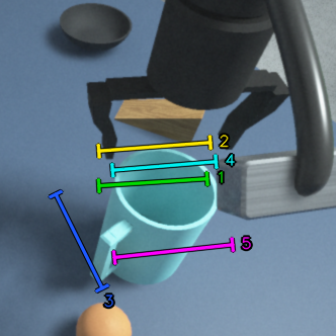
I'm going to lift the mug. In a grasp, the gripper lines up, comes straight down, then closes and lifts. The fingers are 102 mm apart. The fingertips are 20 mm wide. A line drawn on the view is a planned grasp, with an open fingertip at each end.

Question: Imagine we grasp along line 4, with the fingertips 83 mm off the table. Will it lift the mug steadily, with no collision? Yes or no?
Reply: No
